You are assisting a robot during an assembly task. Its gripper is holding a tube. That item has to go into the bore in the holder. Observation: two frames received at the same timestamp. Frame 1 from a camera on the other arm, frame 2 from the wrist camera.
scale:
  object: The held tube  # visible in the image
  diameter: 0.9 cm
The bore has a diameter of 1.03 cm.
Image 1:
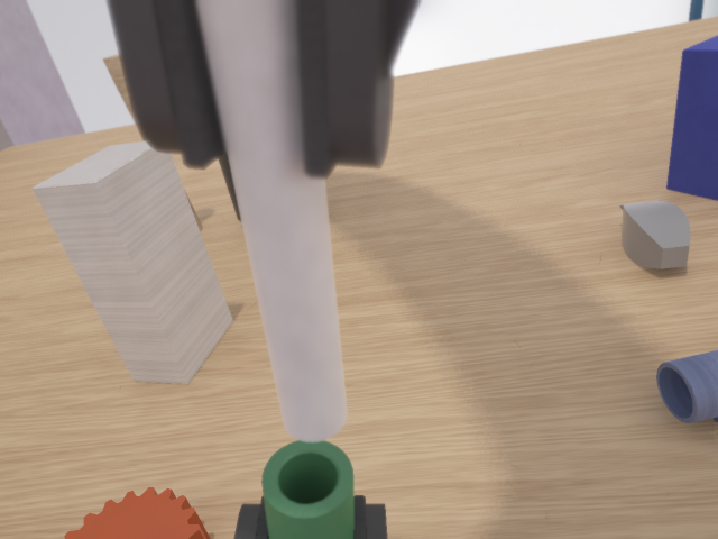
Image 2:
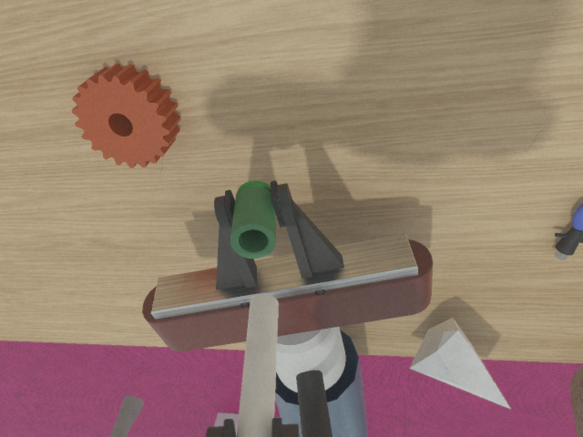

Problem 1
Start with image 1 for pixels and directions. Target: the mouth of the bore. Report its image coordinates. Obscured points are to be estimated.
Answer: [307, 475]
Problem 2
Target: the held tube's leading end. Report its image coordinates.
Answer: [315, 414]
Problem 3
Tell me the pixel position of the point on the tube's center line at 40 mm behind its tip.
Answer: [273, 139]
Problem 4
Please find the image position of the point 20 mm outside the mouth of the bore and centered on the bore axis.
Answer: [302, 390]
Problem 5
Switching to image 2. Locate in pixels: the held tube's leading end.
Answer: [264, 303]
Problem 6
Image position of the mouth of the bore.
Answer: [253, 241]
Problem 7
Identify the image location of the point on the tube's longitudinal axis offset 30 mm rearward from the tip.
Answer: [257, 396]
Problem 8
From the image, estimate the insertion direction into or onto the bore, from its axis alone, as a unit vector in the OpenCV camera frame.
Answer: [-0.03, -0.60, 0.80]
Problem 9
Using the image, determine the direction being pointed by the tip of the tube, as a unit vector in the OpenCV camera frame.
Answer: [0.02, -0.65, 0.76]
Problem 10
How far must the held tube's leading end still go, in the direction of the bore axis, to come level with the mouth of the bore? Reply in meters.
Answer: 0.0225 m
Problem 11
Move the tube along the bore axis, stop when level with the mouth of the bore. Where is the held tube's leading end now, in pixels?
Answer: [265, 255]
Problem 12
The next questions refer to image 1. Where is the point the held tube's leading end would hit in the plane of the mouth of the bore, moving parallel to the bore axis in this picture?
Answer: [320, 514]
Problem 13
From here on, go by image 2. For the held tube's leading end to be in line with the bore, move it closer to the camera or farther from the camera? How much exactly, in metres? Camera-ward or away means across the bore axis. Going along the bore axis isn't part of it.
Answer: Closer, 0.0063 m
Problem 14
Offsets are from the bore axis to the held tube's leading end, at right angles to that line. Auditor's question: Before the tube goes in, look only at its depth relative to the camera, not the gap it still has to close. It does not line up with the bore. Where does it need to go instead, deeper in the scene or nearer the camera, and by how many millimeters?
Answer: Nearer the camera, 6.3 mm
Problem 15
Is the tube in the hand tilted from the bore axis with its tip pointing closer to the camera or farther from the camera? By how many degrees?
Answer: Closer, 4°
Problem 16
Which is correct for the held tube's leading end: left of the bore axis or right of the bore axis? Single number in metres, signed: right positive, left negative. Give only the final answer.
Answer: 0.0045
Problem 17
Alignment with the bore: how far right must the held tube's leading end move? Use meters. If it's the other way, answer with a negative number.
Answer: -0.0045
